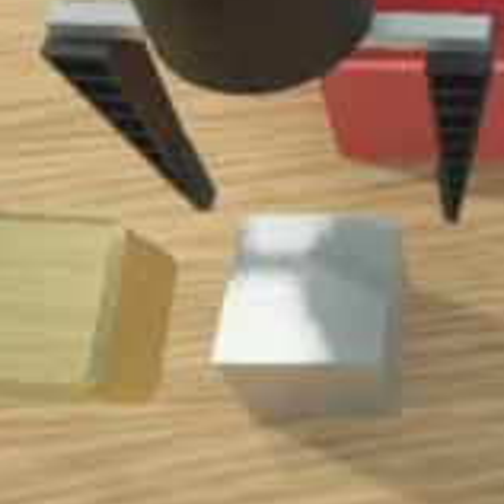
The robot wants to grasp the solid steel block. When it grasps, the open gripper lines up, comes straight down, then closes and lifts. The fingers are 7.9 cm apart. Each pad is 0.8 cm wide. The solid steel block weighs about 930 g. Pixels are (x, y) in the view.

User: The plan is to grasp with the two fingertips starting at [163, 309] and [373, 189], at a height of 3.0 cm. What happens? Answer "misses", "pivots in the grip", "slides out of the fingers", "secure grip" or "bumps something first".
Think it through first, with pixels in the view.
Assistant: Way in: clear.
The fingers overlap it by 1.7 cm from their tips.
They meet a corner or a slope.
That's too steep for friction to hold.
Answer: slides out of the fingers
